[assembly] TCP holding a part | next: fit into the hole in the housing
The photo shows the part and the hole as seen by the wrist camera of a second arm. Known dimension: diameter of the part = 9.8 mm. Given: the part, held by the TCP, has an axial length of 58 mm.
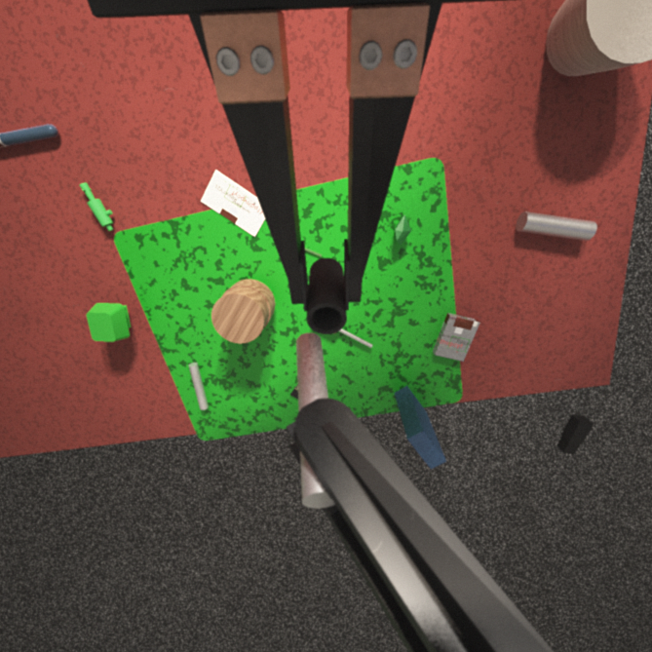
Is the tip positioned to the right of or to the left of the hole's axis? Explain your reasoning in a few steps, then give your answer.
Tip at (308, 342), hole at (326, 320)
Gap along the axis ≈ 7.9 mm
Pushed straight in, it lands at (309, 328)
Its miss has a component of 16.8 px left
Scale that way ≈ 2.49 px/mm
Offset = 16.8 / 2.49 = 6.7 mm
Answer: Left
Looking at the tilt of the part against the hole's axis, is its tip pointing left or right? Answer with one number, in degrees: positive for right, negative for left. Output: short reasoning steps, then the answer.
Tip at (308, 342)
50 mm back along its center line: (318, 468)
If it were straight, that would be at (301, 469)
The difference has a component of 17.2 px right
At about 3.67 px/mm, that's 17.2 / 3.67 = 4.7 mm
Its rear end leans asin(4.7 / 50) = 5° that way, so its tip points left
Answer: -5
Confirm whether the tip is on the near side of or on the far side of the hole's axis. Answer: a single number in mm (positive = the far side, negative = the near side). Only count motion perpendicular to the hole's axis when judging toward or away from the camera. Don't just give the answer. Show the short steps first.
Tip at (308, 342), hole at (326, 320)
Gap along the axis ≈ 7.9 mm
Pushed straight in, it lands at (309, 328)
Its miss has a component of 8.9 px to the far side
Scale that way ≈ 1.88 px/mm
Offset = 8.9 / 1.88 = 4.7 mm
Answer: 4.7
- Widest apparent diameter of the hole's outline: 30 px
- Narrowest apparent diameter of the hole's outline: 23 px
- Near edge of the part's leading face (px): (308, 332)
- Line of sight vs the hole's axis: 40 degrees
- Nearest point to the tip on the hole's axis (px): (326, 333)
